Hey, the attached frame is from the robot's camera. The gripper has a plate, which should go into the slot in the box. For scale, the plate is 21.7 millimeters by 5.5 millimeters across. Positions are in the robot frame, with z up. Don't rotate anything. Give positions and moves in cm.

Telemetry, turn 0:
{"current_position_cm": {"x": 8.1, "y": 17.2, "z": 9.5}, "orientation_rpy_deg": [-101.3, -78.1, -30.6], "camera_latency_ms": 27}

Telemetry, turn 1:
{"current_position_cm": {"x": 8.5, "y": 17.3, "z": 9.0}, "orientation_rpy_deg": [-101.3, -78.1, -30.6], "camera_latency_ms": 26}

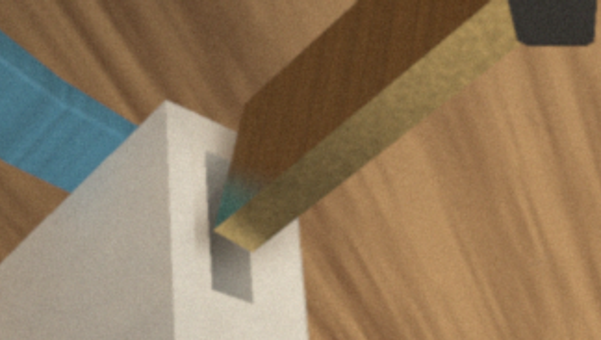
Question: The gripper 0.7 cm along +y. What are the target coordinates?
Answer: {"x": 8.5, "y": 18.0, "z": 9.0}
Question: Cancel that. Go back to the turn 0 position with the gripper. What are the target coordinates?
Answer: {"x": 8.1, "y": 17.2, "z": 9.5}
